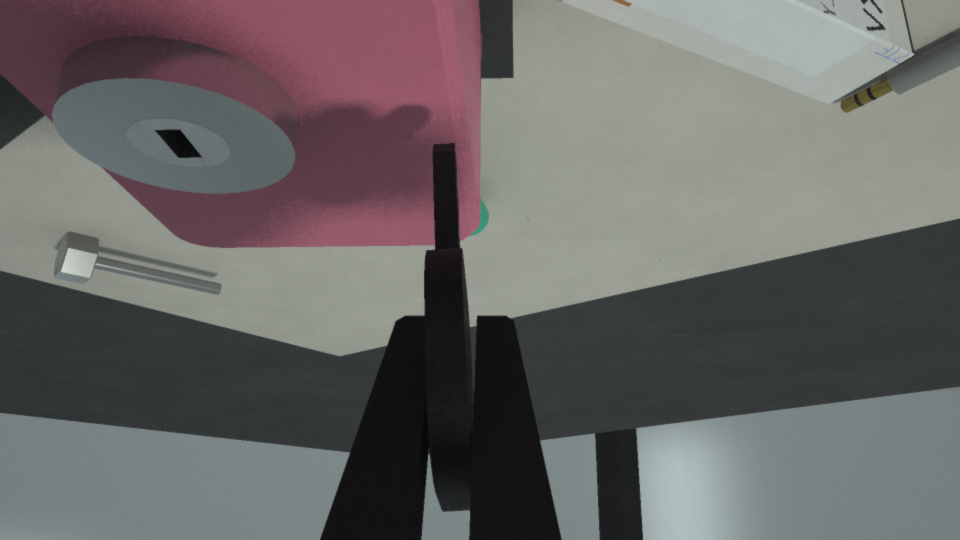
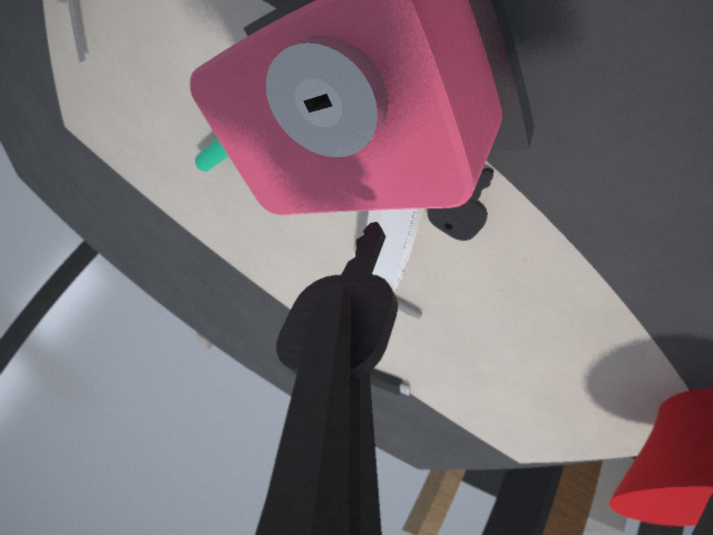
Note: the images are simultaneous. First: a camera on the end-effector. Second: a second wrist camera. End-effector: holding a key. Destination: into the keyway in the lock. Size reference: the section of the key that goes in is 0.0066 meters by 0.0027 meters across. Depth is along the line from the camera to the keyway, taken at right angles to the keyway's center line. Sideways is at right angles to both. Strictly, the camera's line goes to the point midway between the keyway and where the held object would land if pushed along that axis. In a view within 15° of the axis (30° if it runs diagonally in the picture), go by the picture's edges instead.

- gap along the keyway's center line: 2.1 mm
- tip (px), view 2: (375, 225)

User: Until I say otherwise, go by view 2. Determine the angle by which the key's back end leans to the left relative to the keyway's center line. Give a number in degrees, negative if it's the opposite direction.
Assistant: -7

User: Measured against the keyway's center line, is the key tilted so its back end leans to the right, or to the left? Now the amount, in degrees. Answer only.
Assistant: right, 7°
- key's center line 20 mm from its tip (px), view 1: (449, 291)

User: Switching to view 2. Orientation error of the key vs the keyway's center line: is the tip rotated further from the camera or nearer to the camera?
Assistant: further
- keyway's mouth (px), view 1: (179, 143)
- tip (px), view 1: (444, 148)
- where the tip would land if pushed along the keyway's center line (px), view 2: (379, 220)
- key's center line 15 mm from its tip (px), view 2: (358, 269)
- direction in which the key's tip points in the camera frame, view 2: [0.31, -0.76, 0.57]
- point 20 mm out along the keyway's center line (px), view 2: (264, 148)

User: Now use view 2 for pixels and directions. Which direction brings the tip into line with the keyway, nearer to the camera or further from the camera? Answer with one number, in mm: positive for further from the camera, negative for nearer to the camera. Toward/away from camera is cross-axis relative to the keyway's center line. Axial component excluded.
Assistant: -17.3

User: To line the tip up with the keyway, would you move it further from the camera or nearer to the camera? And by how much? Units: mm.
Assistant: nearer, 17.3 mm
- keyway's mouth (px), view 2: (317, 103)
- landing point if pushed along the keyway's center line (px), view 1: (445, 133)
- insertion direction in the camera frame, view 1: [0.01, -0.94, 0.35]

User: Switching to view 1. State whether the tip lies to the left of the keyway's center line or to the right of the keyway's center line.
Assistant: right

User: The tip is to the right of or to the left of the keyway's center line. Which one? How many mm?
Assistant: right, 32.8 mm
